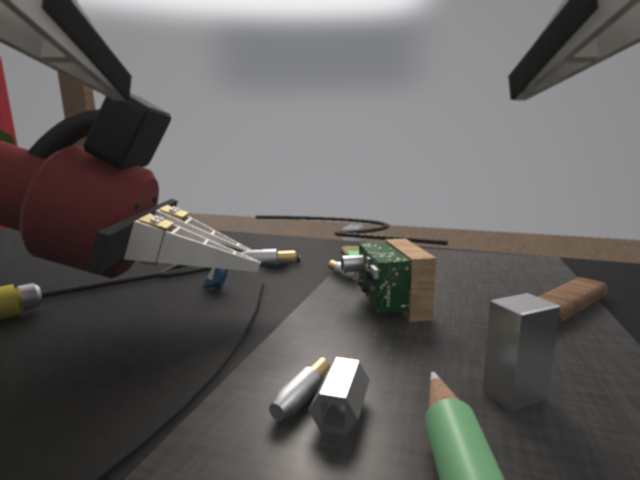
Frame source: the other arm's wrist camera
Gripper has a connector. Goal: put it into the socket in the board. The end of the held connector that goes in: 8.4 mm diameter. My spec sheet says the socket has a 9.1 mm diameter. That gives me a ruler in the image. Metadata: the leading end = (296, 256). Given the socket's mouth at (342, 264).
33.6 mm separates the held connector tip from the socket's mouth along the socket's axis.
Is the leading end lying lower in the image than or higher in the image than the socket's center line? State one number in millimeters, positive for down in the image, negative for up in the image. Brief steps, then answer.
Leading end at (296, 256), socket at (342, 264)
Gap along the axis ≈ 33.6 mm
Pushed straight in, it lands at (343, 254)
Its miss has a component of 10.1 px up in the image
Scale that way ≈ 1.39 px/mm
Offset = 10.1 / 1.39 = 7.3 mm
Final answer: -7.3

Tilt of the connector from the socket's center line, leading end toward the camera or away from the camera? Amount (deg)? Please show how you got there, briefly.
If it were straight, the connector would be seen about 86° from end-on
It's seen about 88° from end-on
Its back end leans 88 - 86 = 2° away from the camera, so its leading end points toward the camera
Final answer: Toward, 2°
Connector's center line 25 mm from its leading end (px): (260, 258)
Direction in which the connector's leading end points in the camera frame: [0.99, -0.04, 0.10]
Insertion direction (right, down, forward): [0.99, -0.05, 0.13]
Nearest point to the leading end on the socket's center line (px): (296, 267)
